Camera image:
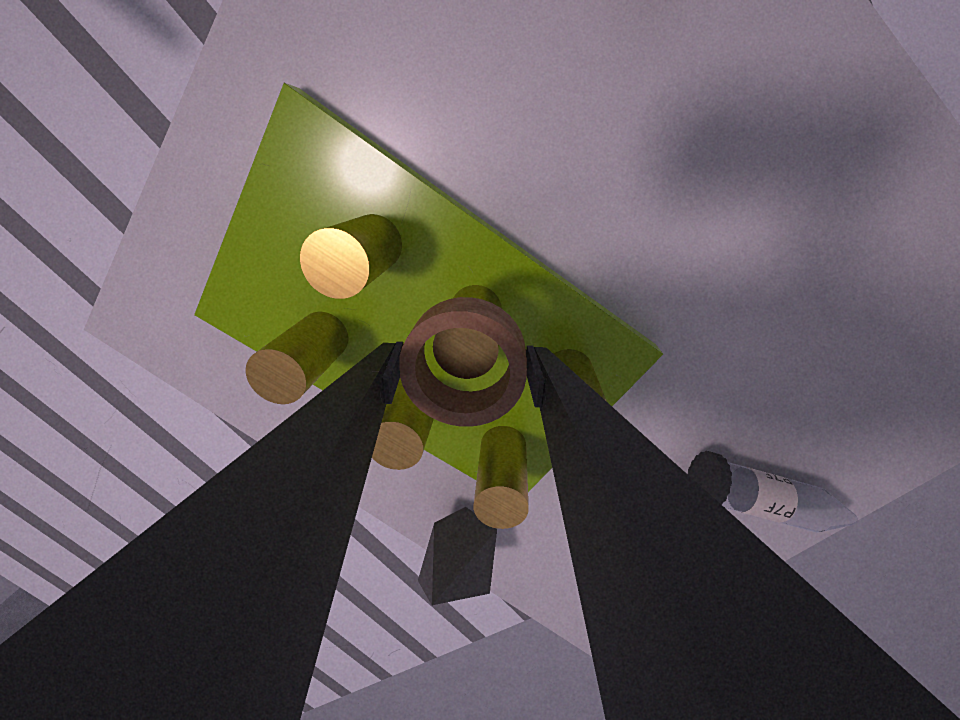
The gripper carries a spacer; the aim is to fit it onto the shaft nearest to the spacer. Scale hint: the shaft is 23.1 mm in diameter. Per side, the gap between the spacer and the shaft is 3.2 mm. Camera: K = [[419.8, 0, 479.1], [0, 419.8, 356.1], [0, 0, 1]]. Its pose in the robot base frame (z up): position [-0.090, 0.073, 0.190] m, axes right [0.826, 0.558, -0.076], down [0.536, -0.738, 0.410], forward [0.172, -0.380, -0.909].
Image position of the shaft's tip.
(465, 349)
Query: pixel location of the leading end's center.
(467, 353)
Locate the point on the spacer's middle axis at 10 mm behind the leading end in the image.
(463, 366)
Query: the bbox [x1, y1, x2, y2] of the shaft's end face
[432, 318, 498, 378]
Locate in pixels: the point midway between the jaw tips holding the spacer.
(464, 354)
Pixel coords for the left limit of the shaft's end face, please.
(433, 341)
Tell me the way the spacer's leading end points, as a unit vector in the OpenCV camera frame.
[0.08, -0.41, 0.91]
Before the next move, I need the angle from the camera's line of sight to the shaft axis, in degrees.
24.1°
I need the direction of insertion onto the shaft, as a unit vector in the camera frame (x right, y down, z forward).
[0.08, -0.41, 0.91]
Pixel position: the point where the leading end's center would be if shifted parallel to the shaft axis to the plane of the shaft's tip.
(468, 348)
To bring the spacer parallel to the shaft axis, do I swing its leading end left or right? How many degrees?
Left, 0.2°
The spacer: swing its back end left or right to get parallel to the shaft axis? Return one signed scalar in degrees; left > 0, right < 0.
-0.2
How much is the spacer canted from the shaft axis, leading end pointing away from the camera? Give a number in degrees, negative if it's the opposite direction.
-0.3
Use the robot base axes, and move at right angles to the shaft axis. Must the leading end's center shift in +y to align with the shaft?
No
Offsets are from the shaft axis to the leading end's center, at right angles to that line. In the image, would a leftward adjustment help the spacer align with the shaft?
Yes
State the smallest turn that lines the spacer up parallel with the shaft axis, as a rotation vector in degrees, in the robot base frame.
[0, 0, 0]
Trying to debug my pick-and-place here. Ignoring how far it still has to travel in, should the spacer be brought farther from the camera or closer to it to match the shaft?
Farther
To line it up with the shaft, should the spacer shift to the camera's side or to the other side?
the other side
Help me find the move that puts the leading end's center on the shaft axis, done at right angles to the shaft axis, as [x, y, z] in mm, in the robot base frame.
[-0.7, -0.9, 0.0]
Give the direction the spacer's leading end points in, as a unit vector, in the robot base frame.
[0.00, 0.01, -1.00]
